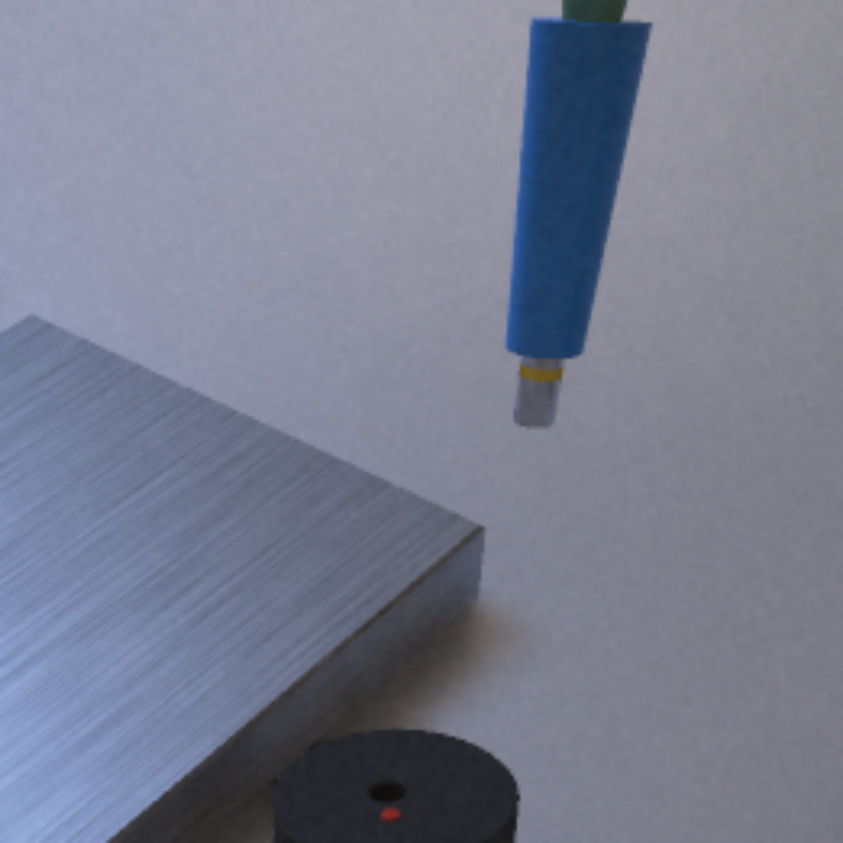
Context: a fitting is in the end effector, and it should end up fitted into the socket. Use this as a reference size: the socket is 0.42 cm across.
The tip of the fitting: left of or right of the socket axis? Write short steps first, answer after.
Tip at x=533, y=422, socket at x=387, y=791
Gap along the axis ≈ 33.6 mm
Pushed straight in, it lands at x=503, y=752
Its miss has a component of 113.8 px right
Scale that way ≈ 8.83 px/mm
Offset = 113.8 / 8.83 = 12.9 mm
Final answer: Right
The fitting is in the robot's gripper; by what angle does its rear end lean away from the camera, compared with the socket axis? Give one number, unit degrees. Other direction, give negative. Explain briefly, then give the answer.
Tip at x=533, y=422
20 mm back along its center line: x=575, y=130
If it were straight, that would be at x=560, y=131
The difference has a component of 1.1 px away from the camera
At about 2.03 px/mm, that's 1.1 / 2.03 = 0.5 mm
Its rear end leans asin(0.5 / 20) = 1° that way, so its tip points toward the camera
Final answer: 1
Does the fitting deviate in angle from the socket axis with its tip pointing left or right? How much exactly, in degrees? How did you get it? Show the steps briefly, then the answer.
Tip at x=533, y=422
20 mm back along its center line: x=575, y=130
If it were straight, that would be at x=560, y=131
The difference has a component of 15.4 px right
At about 12.94 px/mm, that's 15.4 / 12.94 = 1.2 mm
Its rear end leans asin(1.2 / 20) = 3° that way, so its tip points left
Final answer: Left, 3°
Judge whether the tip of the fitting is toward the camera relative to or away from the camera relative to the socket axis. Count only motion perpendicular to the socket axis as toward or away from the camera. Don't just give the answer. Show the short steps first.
Tip at x=533, y=422, socket at x=387, y=791
Gap along the axis ≈ 33.6 mm
Pushed straight in, it lands at x=503, y=752
Its miss has a component of 40.7 px away from the camera
Scale that way ≈ 4.78 px/mm
Offset = 40.7 / 4.78 = 8.5 mm
Final answer: Away
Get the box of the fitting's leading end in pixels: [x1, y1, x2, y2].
[512, 415, 554, 428]
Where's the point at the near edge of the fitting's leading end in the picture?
x=534, y=428
